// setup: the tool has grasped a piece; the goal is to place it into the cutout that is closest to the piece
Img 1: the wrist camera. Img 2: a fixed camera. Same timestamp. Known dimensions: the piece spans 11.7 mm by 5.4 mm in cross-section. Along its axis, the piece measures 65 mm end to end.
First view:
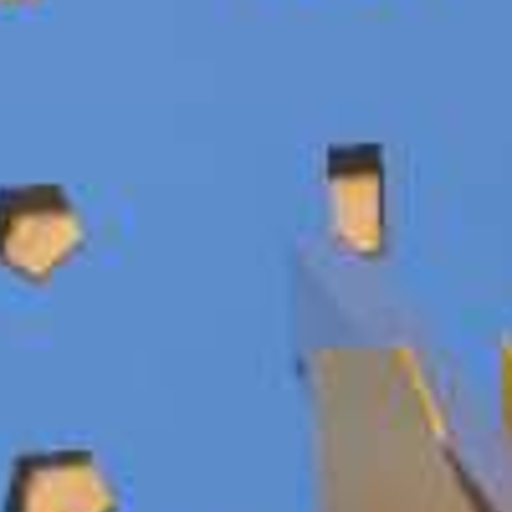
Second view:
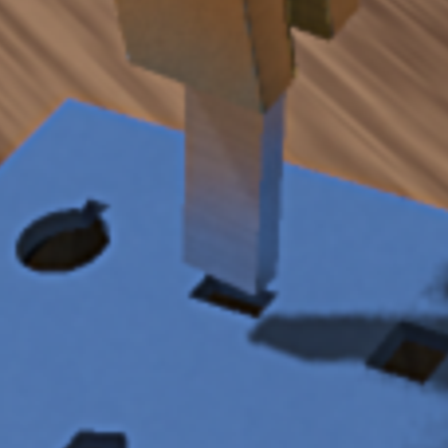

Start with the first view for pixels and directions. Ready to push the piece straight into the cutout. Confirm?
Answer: Not yet. Swing the piece's rear end 9.1 deg left and 9.4 deg toward the top of the picture, pivoting on its tip. Shift the piece 5.4 mm right and 7.0 mm toward the top of the picture. Then slide it straight in.
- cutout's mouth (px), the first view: [357, 202]
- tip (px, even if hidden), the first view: [315, 289]
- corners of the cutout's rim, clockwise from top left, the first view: [327, 147], [381, 142], [386, 256], [332, 260]
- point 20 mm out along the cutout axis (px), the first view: [384, 233]
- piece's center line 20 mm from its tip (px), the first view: [373, 366]
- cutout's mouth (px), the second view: [233, 295]
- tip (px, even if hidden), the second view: [230, 271]
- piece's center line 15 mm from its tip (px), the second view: [232, 184]
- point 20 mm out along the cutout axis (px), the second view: [202, 187]
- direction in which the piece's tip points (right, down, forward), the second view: [-0.15, 0.68, 0.72]
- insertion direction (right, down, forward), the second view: [0.08, 0.65, 0.76]
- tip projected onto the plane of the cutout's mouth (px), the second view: [247, 334]
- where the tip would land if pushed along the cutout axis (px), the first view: [303, 267]
